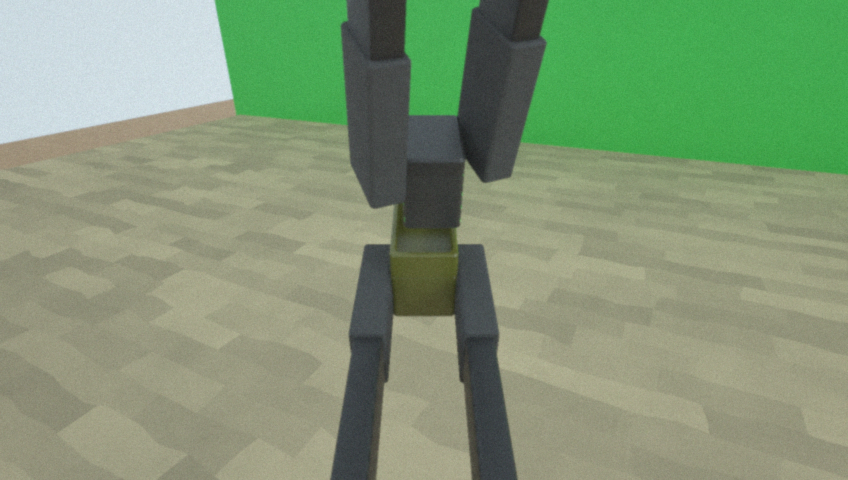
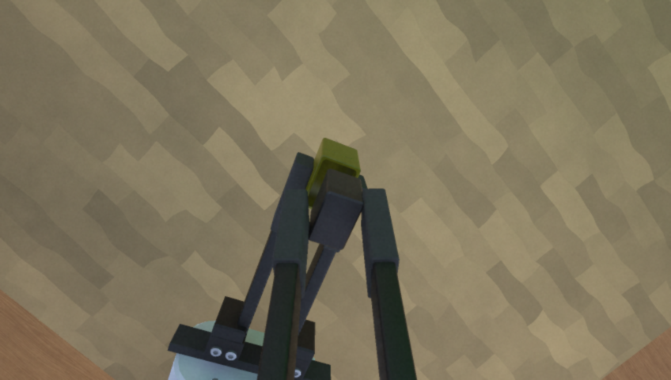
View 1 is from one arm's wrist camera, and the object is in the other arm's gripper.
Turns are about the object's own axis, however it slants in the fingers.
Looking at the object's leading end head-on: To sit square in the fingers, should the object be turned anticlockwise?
no
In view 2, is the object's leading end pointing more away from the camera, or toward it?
away
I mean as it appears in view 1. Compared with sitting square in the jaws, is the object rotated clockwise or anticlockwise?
clockwise
